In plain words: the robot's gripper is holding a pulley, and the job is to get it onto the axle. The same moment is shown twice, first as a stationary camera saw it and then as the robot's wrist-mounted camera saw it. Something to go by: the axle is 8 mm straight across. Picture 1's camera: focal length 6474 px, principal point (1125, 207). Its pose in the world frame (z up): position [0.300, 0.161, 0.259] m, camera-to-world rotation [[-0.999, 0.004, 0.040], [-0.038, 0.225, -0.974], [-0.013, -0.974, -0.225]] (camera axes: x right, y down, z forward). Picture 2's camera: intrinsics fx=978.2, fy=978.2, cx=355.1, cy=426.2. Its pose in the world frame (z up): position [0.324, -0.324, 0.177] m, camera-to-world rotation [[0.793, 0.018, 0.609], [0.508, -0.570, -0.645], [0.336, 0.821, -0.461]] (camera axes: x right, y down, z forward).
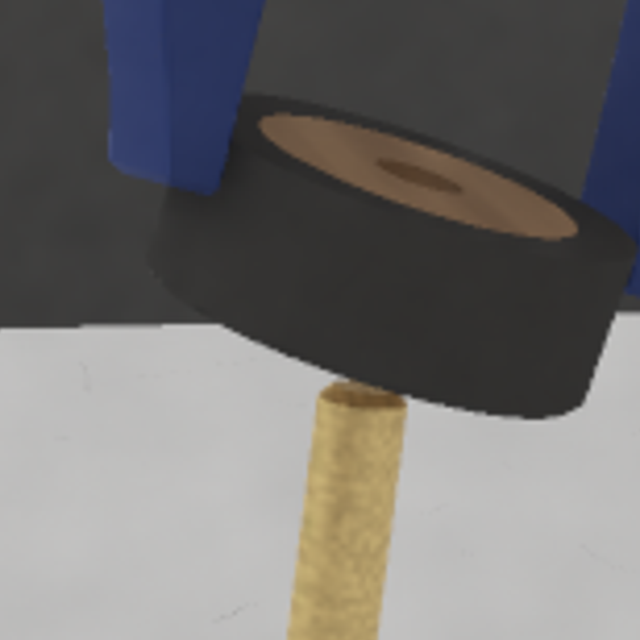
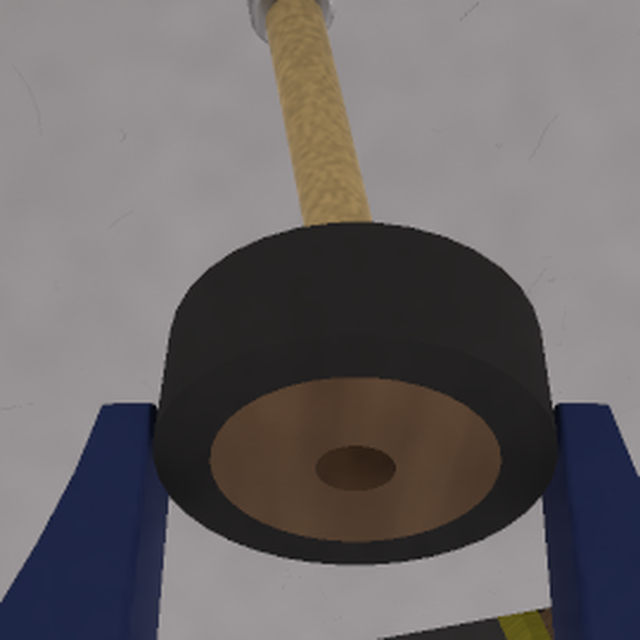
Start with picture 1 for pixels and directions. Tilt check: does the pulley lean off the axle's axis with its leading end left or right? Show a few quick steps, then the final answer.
Leading end at (364, 333)
10 mm back along its center line: (400, 228)
If it were straight, that would be at (378, 223)
The difference has a component of 22.8 px right
At about 11.45 px/mm, that's 22.8 / 11.45 = 2.0 mm
Its back end leans asin(2.0 / 10) = 12° that way, so its leading end points left
Answer: Left
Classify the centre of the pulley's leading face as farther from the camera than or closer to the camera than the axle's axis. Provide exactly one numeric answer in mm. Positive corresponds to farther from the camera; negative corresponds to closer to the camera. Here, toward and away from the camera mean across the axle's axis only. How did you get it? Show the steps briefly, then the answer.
Picture 1: leading end at (364, 333), axle at (364, 386)
Picture 2: leading end at (355, 356), axle at (356, 309)
Let g be the gap along the axis, d the offset away from picture 1's camera, and s the offset to the right in picture 1
s ≈ -0.6 mm
In picture 1 it looks 4.6 mm out along the axis: 0.98 g + 0.19 d = 4.6
In picture 2 it looks -1.2 mm across the axis (right is positive): -0.54 d - 0.84 s = -1.2
Solving: g = 4.1 mm, d = 3.2 mm
Answer: 3.2
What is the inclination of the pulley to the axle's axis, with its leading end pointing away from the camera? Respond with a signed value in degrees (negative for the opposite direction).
2
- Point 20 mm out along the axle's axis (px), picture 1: (393, 163)
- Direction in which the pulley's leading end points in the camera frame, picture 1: [-0.34, 0.93, 0.15]
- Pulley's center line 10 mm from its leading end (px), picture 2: (355, 429)
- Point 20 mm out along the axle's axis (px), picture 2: (390, 467)
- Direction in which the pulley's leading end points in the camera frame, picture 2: [0.00, -0.80, 0.60]
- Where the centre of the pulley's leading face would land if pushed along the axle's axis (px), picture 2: (349, 327)
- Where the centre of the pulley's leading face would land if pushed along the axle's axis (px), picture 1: (358, 378)
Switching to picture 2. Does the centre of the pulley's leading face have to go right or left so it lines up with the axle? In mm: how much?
Right, 1.2 mm
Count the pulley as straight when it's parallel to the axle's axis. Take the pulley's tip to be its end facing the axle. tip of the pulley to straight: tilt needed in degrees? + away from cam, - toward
-7°
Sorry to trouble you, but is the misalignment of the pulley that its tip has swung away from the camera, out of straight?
Yes
